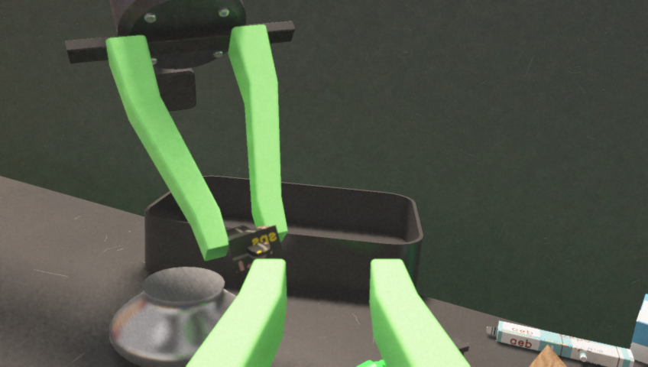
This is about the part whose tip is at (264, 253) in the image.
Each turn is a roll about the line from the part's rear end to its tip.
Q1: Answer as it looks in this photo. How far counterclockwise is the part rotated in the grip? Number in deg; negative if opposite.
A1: 5

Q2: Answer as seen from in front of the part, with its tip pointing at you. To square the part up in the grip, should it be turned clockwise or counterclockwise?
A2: Clockwise
